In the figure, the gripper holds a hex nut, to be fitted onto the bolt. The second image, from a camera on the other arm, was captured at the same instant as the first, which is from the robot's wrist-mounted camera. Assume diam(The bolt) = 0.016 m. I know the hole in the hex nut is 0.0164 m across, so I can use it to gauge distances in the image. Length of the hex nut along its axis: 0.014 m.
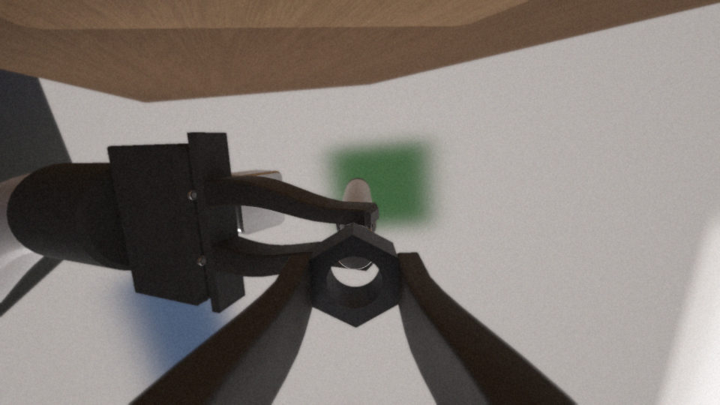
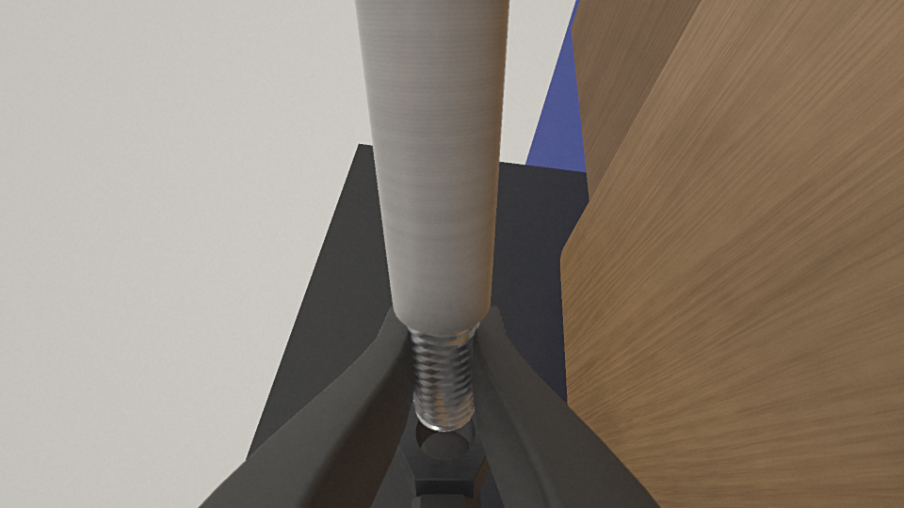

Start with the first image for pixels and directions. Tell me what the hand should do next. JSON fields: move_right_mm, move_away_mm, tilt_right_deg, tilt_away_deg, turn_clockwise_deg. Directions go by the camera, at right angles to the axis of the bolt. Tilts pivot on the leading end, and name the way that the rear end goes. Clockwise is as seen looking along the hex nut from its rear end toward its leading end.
{"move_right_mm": -0.1, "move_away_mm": -0.1, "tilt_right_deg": 0, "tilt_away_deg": 0, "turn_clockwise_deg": 0}
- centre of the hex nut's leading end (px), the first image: [355, 264]
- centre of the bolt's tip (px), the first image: [355, 251]
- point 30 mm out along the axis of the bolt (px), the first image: [353, 289]
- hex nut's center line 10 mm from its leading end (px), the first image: [354, 277]
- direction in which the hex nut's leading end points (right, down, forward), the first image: [0.00, -0.20, 0.98]
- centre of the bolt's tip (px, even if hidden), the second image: [444, 404]
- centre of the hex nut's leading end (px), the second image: [445, 430]
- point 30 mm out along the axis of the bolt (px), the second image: [446, 465]
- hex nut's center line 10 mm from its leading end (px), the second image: [445, 450]
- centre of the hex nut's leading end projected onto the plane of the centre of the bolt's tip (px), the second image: [444, 403]
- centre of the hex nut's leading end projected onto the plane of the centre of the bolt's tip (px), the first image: [355, 251]
